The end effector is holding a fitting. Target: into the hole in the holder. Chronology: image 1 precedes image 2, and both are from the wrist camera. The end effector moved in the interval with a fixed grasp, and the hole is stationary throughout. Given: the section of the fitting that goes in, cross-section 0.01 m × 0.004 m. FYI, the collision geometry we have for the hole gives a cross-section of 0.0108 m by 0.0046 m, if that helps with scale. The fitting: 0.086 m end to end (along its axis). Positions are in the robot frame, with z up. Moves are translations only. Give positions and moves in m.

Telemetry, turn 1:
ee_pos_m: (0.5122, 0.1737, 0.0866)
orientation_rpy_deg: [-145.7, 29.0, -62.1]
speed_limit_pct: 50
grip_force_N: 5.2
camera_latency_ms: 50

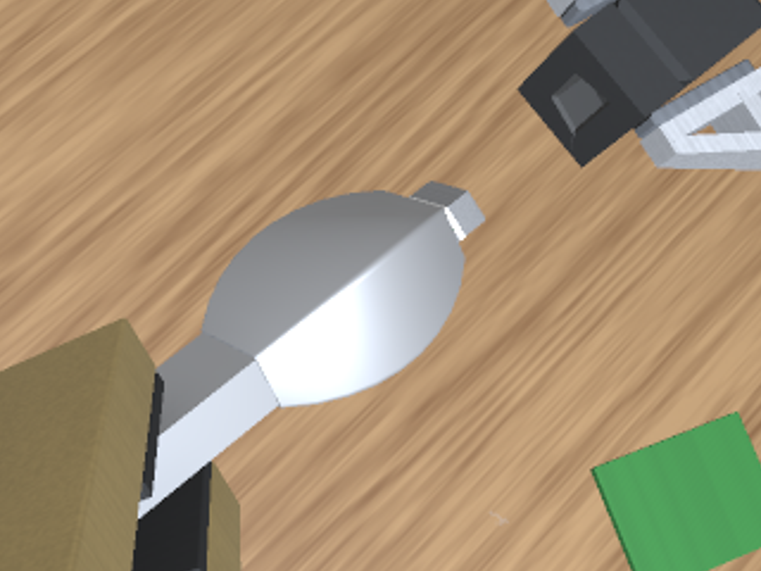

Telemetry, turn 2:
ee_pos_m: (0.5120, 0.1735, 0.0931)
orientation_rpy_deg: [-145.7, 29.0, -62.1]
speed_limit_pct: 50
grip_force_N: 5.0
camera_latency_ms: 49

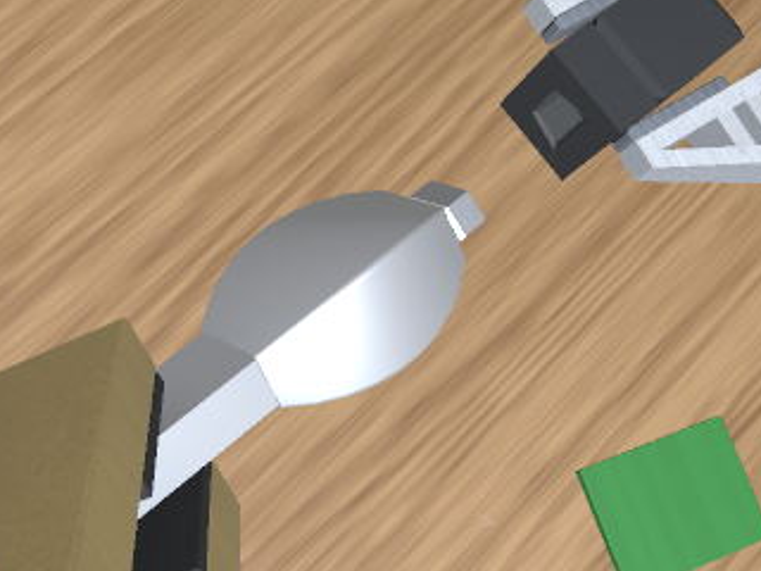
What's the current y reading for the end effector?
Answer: 0.1735
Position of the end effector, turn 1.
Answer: (0.5122, 0.1737, 0.0866)
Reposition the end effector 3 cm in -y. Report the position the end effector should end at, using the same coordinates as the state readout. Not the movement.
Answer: (0.5120, 0.1435, 0.0931)
